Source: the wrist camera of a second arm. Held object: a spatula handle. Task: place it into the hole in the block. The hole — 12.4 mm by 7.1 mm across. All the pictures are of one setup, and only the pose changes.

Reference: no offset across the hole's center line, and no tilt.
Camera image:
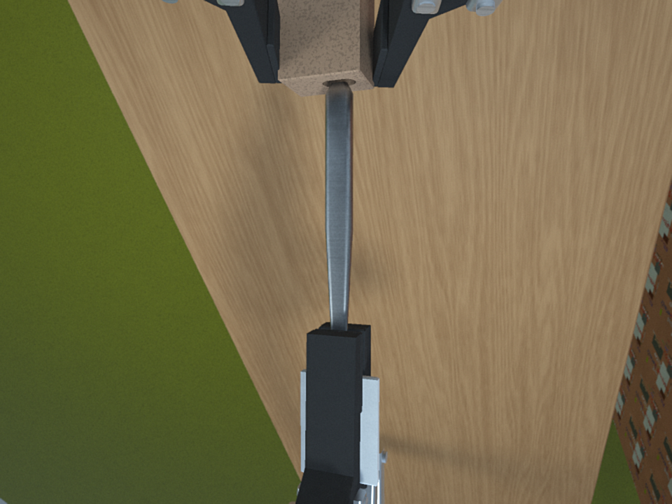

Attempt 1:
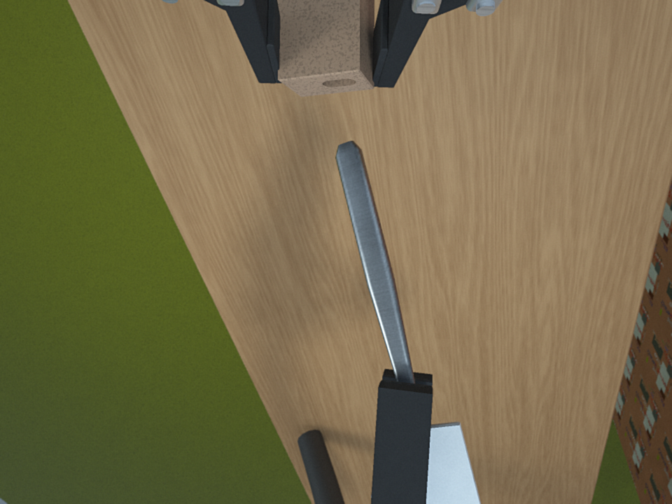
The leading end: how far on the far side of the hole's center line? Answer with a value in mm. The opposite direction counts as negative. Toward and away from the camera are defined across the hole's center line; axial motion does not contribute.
3

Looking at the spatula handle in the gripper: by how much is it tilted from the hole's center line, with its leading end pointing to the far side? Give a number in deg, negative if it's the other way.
5

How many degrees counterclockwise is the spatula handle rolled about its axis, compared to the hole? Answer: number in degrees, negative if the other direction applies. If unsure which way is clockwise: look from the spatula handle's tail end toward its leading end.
1

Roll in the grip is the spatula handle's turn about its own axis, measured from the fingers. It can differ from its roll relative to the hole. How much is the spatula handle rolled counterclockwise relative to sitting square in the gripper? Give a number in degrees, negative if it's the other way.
8

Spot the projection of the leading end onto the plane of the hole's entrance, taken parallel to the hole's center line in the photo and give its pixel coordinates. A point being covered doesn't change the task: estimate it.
(345, 86)

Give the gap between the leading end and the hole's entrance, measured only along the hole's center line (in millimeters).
21

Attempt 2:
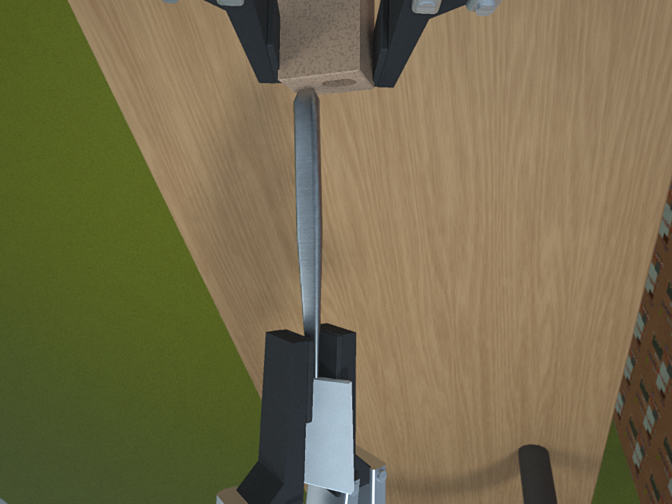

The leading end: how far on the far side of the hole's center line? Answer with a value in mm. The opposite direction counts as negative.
4

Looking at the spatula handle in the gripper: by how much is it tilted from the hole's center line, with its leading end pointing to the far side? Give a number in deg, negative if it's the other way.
3

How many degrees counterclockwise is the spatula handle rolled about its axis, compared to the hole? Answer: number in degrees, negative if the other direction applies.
7

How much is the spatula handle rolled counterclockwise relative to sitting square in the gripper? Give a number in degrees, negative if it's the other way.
-25

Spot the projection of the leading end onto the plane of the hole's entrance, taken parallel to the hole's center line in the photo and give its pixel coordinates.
(306, 86)

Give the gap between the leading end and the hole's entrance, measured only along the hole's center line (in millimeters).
1

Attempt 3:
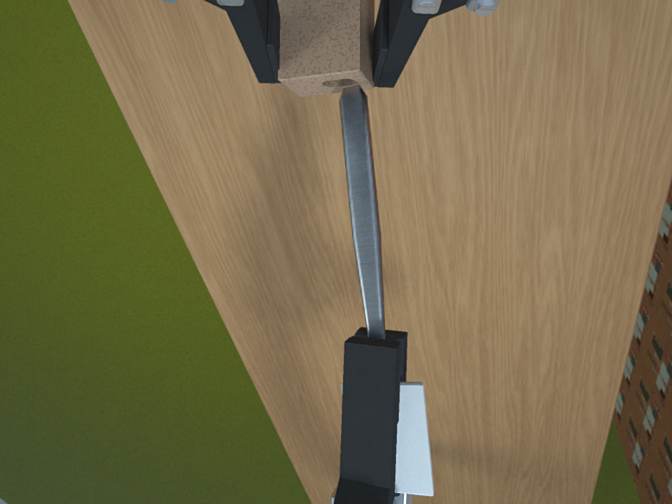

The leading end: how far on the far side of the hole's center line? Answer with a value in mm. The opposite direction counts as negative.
-2

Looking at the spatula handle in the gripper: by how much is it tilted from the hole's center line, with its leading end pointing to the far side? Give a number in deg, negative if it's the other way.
1

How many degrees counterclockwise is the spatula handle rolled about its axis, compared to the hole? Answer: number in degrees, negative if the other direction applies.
0

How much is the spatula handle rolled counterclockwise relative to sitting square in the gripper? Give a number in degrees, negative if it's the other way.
0

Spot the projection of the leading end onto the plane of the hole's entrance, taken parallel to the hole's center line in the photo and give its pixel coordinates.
(351, 81)

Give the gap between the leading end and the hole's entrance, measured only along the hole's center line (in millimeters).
2

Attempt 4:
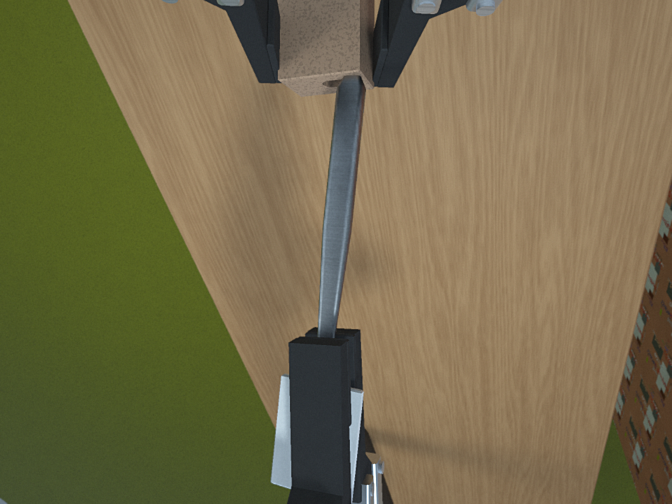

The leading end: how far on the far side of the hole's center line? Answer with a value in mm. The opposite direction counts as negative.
-7

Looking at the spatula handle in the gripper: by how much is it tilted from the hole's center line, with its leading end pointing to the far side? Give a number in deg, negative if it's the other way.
1

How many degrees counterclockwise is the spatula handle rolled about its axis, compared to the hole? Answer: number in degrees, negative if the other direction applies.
1

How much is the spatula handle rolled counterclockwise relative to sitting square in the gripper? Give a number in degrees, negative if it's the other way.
0

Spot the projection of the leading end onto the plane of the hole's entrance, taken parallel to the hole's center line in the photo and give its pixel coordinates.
(352, 75)

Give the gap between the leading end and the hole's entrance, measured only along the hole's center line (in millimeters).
0

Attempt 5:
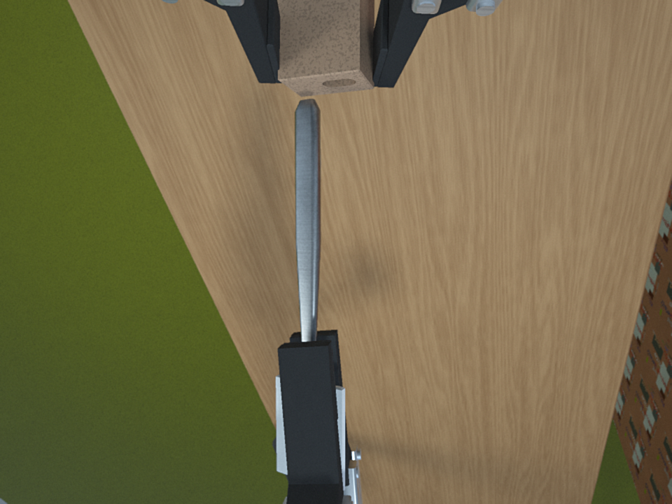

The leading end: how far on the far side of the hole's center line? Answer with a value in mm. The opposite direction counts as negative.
5

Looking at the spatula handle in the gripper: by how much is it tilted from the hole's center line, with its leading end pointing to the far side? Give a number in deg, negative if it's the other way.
-1

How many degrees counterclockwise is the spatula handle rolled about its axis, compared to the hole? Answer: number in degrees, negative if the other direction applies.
11

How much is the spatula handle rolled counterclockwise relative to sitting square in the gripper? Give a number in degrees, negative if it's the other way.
22

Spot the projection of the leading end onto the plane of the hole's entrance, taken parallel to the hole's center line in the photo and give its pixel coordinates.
(307, 87)

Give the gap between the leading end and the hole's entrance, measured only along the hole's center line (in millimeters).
5

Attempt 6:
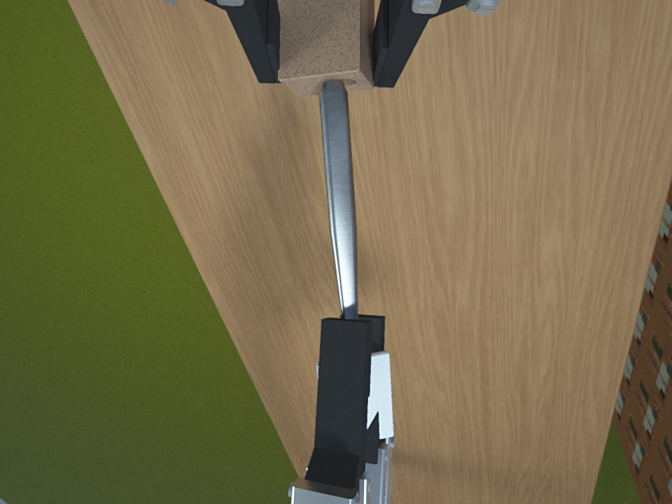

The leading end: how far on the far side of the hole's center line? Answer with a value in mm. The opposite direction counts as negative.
-4

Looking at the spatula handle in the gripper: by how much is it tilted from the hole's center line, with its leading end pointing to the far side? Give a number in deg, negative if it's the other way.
-11

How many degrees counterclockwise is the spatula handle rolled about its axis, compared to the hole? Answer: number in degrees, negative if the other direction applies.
-29

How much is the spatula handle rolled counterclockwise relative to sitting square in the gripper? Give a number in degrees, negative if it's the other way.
-29

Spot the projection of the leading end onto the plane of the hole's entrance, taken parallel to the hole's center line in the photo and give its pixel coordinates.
(332, 79)

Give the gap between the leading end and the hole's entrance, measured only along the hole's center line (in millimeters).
1

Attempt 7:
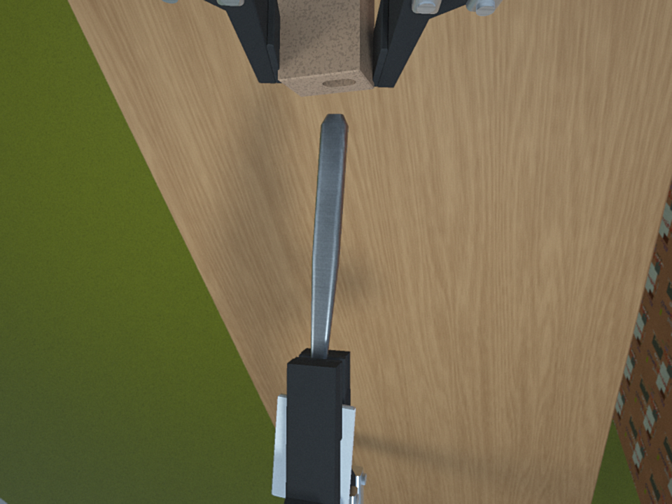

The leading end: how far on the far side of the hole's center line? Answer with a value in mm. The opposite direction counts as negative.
0

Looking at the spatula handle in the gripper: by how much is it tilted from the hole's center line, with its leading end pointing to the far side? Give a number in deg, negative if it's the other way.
0

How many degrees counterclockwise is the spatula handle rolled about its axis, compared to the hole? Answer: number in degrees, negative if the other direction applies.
-3

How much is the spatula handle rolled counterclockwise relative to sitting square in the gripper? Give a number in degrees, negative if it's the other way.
0

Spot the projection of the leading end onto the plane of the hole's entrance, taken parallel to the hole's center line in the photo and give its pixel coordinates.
(335, 83)

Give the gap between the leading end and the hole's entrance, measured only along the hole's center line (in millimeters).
11
